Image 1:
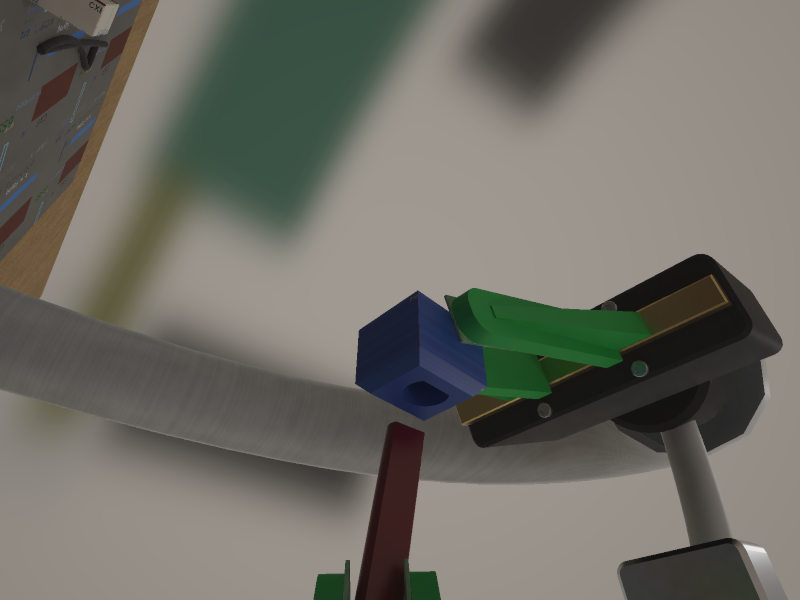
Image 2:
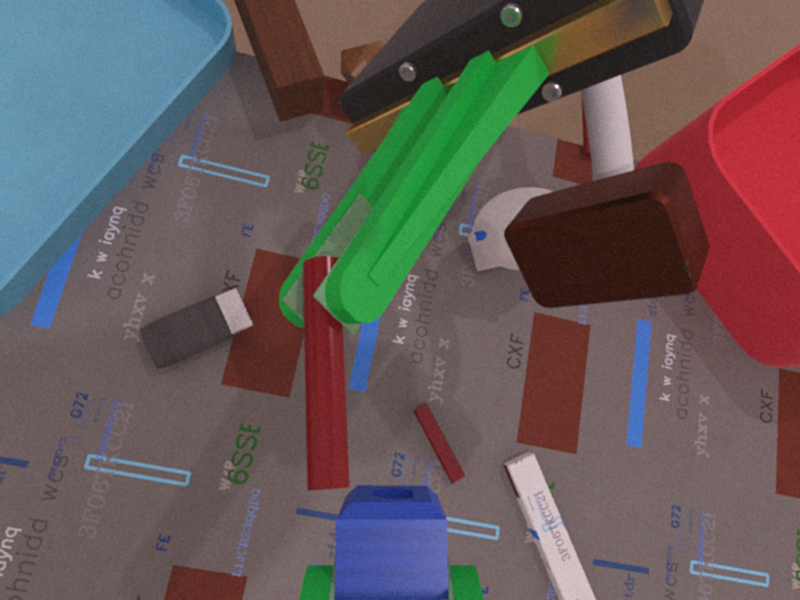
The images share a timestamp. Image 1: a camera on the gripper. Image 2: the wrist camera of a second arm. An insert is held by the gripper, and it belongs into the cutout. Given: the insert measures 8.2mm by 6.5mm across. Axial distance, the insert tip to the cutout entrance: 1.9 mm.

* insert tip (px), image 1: [405, 431]
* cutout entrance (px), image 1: [426, 394]
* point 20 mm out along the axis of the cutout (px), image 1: [429, 493]
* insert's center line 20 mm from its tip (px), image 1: [390, 525]
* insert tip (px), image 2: [331, 488]
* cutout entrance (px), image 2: [396, 493]
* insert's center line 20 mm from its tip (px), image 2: [327, 371]
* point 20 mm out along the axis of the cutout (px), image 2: [397, 381]
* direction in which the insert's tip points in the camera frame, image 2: [0.07, 0.95, -0.29]
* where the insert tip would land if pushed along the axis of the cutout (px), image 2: [331, 499]
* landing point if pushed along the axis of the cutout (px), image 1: [405, 423]

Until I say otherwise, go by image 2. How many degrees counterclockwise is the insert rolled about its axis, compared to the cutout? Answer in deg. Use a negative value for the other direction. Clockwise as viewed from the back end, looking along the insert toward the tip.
19

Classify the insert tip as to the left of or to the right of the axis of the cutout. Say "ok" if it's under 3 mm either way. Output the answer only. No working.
left

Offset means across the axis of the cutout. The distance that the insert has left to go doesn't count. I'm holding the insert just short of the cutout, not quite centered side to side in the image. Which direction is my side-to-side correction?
Rightward.

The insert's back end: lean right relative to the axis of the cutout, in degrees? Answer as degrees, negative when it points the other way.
-4

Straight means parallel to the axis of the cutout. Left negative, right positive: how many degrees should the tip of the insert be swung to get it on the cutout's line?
-4°

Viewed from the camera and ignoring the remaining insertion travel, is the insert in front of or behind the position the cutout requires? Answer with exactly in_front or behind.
in_front

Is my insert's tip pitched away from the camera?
No.

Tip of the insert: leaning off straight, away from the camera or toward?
Toward

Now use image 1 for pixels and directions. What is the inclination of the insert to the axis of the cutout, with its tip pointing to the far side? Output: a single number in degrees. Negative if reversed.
3
